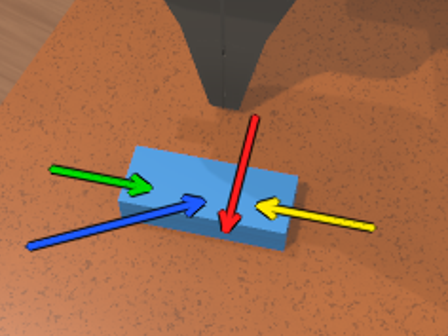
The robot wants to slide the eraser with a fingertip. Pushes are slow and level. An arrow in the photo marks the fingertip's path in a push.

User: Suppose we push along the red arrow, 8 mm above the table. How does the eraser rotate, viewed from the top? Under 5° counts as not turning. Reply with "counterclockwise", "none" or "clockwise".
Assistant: clockwise
